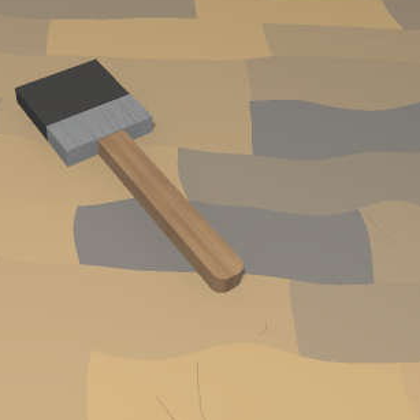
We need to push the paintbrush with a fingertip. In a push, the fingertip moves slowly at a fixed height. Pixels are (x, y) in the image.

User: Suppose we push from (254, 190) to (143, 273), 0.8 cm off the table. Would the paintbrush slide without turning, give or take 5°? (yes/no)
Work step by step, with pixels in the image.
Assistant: In the image, it goes mostly left.
The center of mass is at (111, 141).
The push's line passes below the center of mass.
Pushing left, below the center of mass, turns it clockwise.
Answer: no
